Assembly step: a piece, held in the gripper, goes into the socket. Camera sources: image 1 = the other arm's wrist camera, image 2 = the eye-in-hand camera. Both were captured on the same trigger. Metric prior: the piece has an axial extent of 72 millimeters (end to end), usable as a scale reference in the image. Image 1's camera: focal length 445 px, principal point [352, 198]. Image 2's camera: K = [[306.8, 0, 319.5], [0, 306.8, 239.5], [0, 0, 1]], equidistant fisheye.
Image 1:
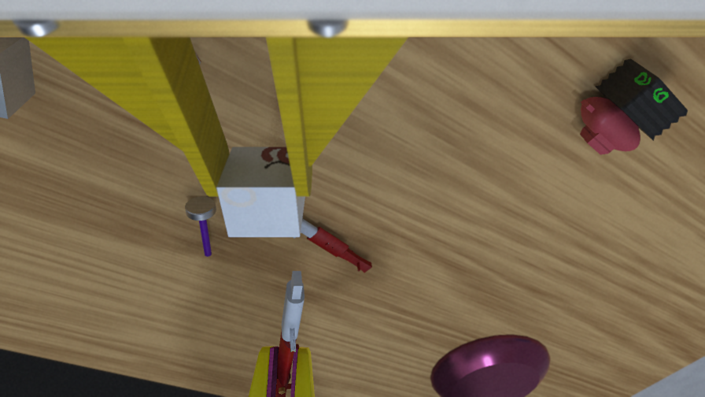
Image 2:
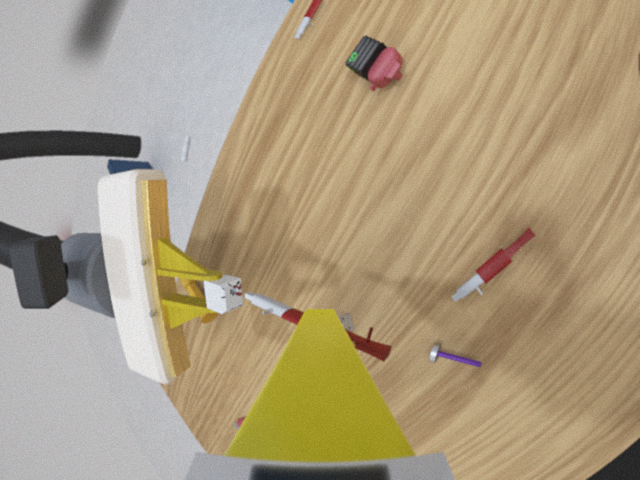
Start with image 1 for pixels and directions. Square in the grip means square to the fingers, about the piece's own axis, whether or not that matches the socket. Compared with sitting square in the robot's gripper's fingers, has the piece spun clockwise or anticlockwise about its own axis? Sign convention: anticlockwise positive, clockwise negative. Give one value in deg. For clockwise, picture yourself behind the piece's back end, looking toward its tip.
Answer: -9
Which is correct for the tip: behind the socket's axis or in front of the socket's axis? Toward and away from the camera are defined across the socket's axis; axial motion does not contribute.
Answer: In front
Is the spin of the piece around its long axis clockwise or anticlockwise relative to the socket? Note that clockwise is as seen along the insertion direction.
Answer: Clockwise
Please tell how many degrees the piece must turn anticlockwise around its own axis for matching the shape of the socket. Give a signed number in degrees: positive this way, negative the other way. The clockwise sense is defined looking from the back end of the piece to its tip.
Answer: 9
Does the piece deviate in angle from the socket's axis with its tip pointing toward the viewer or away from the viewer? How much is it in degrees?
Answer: Toward, 6°
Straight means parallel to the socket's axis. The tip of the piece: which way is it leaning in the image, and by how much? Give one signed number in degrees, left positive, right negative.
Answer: -9°
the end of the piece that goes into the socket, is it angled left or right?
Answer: right
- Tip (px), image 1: [297, 278]
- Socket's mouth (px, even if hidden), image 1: [283, 218]
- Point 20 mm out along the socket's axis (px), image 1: [290, 274]
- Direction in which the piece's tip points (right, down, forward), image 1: [0.18, -0.73, -0.66]
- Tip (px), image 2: [248, 294]
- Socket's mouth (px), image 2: [233, 291]
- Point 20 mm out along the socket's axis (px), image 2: [259, 298]
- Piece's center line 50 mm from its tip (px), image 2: [337, 334]
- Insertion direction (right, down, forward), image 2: [-0.82, -0.07, 0.57]
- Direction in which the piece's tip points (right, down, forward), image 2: [-0.85, -0.24, 0.48]
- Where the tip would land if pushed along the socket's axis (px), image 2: [227, 288]
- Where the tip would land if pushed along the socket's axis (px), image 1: [292, 230]
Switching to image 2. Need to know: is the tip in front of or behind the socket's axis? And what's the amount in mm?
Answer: In front, 5.0 mm
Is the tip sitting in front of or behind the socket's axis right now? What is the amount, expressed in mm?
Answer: In front, 5.0 mm
